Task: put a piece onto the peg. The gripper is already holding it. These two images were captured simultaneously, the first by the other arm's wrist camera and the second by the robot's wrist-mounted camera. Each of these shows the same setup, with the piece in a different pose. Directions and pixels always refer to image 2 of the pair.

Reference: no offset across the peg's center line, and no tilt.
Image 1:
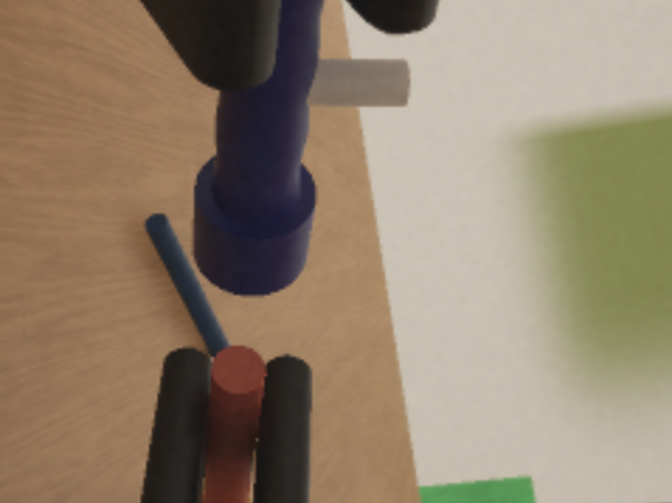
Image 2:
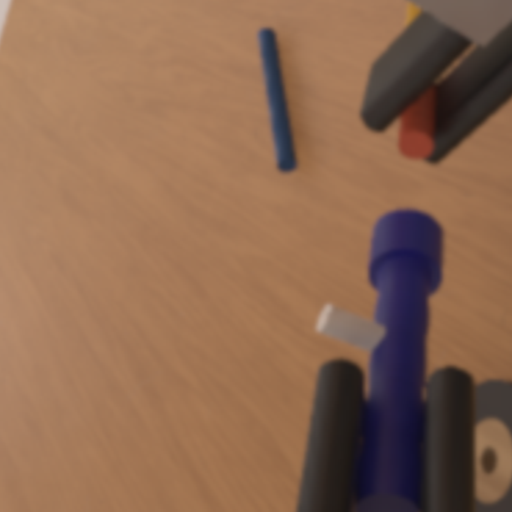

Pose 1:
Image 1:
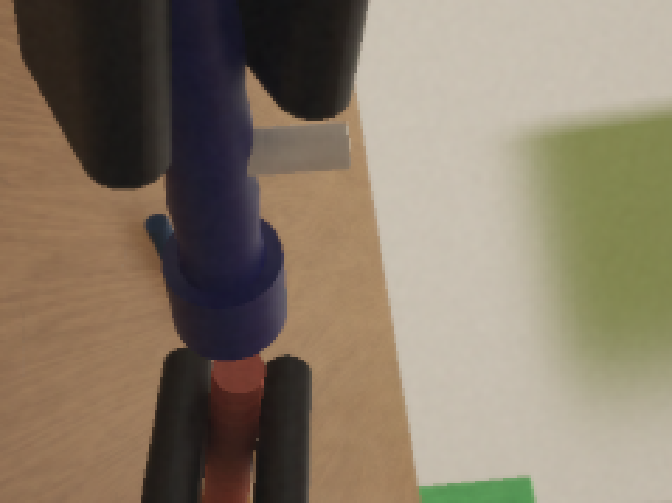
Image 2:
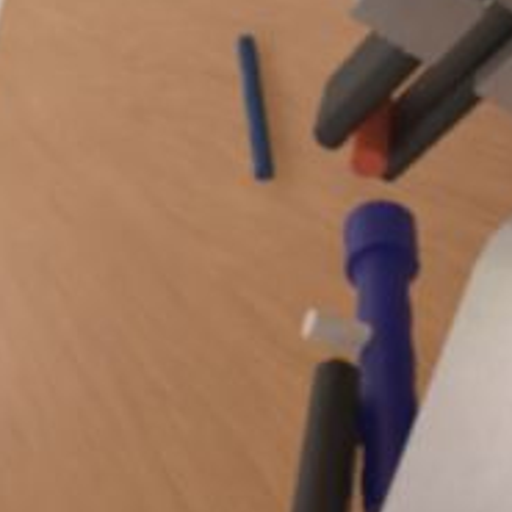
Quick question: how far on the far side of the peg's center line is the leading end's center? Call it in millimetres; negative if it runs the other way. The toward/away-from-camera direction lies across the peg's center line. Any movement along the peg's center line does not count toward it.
-3.3

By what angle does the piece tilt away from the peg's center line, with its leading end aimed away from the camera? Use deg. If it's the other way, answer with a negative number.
-3

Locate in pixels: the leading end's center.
x=380, y=224

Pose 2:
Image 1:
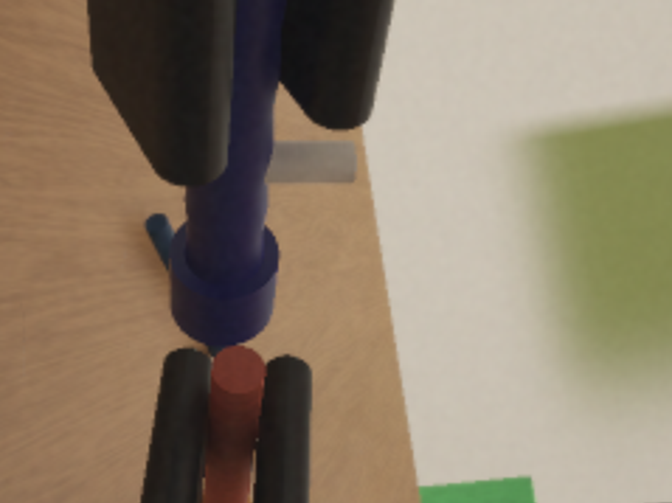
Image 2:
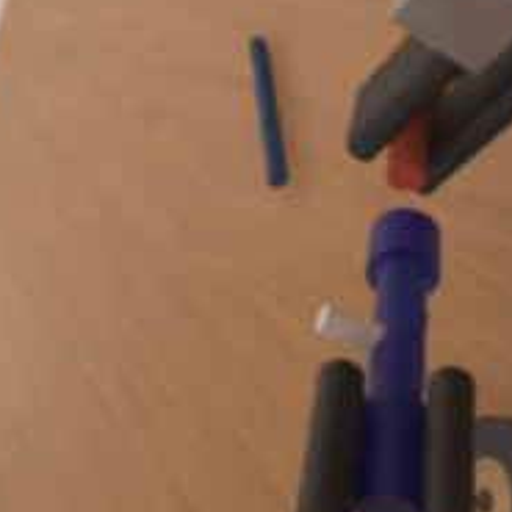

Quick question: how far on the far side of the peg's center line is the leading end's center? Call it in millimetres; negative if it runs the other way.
3.3

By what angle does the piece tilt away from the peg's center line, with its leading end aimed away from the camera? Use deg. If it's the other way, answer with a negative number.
0

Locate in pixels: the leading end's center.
x=405, y=233

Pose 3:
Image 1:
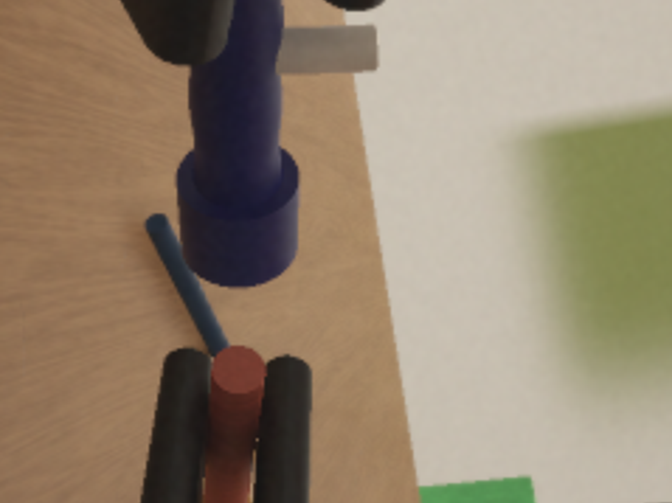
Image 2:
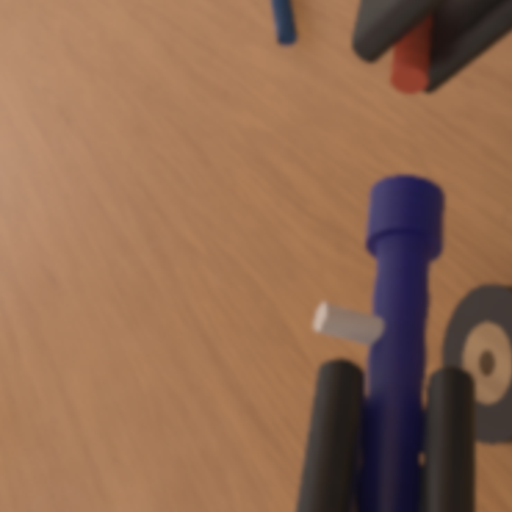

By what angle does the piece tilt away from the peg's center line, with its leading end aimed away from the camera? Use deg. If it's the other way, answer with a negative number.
-7

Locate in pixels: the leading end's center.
x=407, y=194

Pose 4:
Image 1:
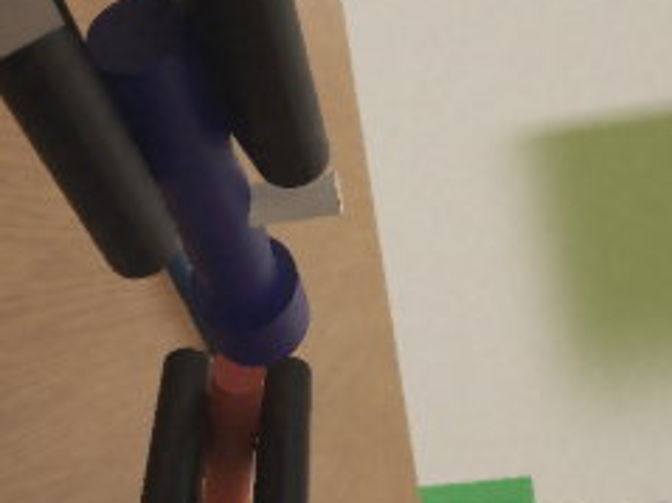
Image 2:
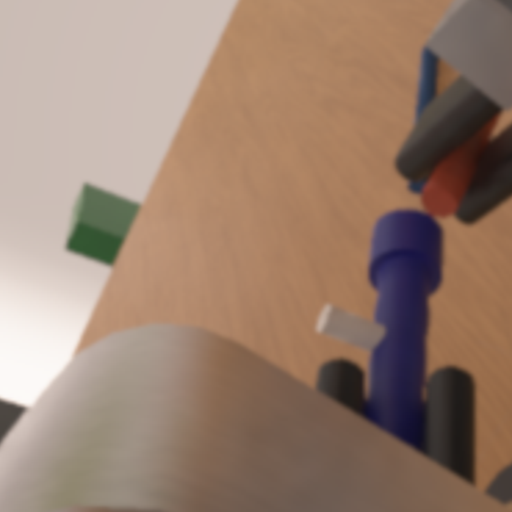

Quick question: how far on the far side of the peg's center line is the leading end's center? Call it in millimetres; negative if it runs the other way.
0.8

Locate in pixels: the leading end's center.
x=408, y=234
